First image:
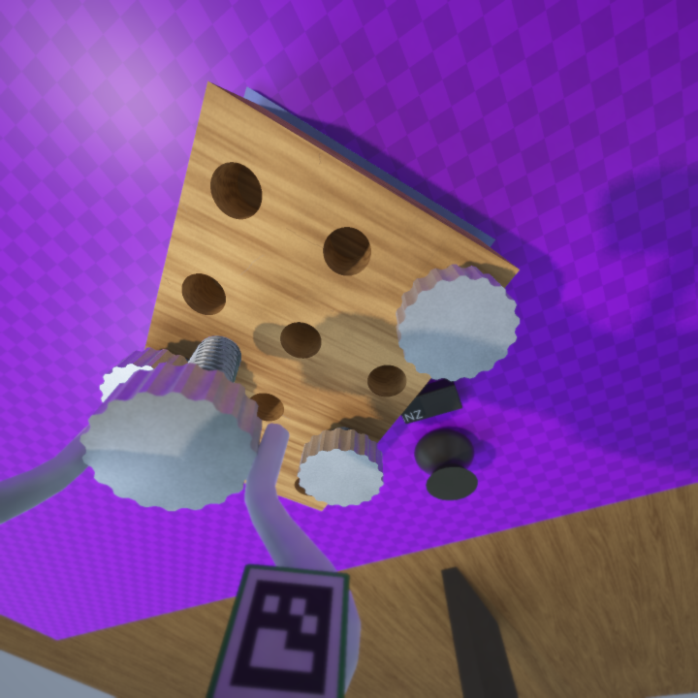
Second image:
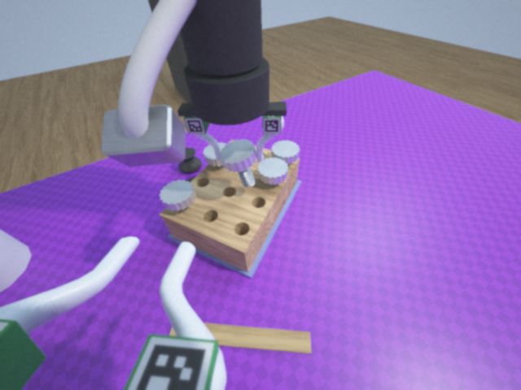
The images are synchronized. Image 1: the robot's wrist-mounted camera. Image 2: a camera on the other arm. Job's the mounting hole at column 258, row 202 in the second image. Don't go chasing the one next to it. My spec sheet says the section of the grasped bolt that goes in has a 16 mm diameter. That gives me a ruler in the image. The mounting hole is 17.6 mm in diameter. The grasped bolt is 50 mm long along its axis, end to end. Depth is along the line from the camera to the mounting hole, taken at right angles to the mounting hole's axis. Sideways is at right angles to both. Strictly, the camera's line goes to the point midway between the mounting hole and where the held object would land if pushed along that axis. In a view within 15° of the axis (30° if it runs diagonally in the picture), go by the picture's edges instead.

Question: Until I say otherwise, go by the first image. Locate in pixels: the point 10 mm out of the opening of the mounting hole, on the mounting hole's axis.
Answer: (192, 304)
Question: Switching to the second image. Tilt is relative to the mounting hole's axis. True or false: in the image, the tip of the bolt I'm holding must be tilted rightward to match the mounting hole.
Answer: False
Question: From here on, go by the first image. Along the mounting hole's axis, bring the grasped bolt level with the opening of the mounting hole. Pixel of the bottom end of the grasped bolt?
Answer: (237, 330)
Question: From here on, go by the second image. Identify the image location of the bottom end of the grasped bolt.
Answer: (248, 183)
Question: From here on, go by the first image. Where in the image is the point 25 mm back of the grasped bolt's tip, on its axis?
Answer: (201, 393)
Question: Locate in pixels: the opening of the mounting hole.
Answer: (203, 295)
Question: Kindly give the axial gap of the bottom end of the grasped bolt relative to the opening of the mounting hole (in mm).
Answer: 19 mm
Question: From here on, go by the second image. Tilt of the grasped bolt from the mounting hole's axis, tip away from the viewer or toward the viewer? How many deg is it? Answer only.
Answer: Away, 1 degree
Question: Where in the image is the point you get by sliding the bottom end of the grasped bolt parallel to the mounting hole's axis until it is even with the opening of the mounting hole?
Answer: (249, 193)
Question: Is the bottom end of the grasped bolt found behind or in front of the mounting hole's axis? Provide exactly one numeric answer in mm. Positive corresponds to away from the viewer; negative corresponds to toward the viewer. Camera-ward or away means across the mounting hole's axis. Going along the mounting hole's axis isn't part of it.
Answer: 16
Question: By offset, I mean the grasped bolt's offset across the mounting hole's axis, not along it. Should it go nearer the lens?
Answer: Yes
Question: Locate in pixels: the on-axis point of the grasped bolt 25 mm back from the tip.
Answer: (243, 168)
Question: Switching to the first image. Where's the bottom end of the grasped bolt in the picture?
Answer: (220, 353)
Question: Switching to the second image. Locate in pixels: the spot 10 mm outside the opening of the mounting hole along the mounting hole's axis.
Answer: (258, 197)
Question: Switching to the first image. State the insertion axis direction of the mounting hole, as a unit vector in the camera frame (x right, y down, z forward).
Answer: [0.05, -0.50, 0.86]
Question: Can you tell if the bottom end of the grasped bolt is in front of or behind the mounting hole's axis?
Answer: Behind
